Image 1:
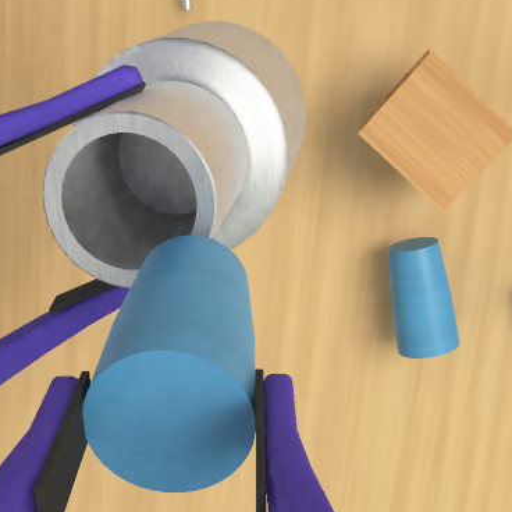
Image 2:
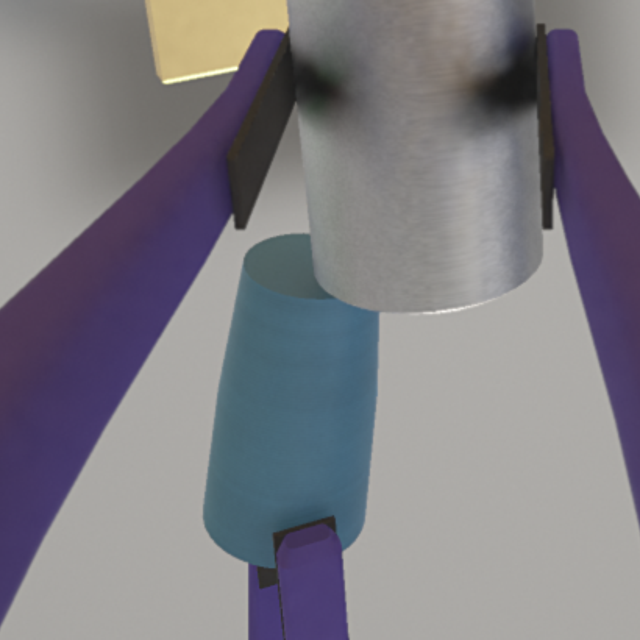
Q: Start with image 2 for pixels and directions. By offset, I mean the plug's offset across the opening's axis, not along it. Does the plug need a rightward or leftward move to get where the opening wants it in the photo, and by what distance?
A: Rightward, 15.4 mm
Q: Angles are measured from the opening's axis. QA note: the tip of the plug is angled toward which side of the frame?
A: Right
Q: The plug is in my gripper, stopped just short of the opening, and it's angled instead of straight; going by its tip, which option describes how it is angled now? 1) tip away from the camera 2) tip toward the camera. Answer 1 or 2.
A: 2
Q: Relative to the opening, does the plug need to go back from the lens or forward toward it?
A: Forward toward the lens, 7.7 mm.
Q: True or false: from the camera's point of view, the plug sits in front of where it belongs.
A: False
